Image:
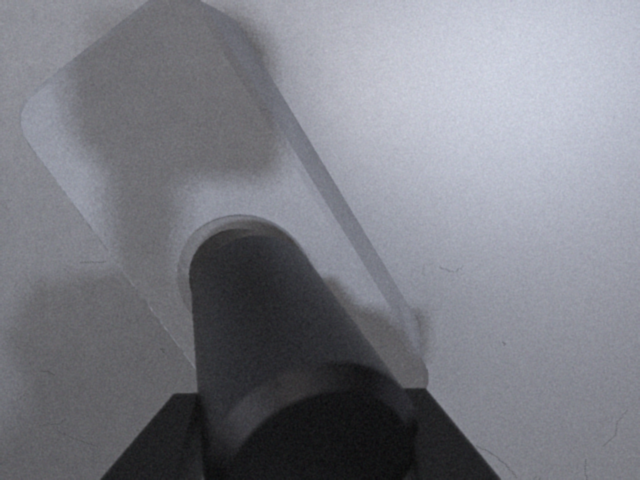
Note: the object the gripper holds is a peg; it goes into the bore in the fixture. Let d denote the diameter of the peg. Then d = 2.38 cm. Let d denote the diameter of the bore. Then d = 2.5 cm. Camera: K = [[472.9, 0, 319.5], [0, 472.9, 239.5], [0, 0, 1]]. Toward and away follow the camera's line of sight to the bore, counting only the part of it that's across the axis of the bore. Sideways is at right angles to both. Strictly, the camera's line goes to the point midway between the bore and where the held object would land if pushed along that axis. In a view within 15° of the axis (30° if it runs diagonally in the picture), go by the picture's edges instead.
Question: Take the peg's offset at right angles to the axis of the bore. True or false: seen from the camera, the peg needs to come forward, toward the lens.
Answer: False
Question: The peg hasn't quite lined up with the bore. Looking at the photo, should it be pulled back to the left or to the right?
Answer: It should be pulled back to the left.
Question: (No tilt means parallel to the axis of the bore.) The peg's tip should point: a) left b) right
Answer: b
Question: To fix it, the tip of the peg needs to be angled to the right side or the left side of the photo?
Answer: It needs to be angled to the right side.
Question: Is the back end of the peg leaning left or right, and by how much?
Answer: Right, 19°
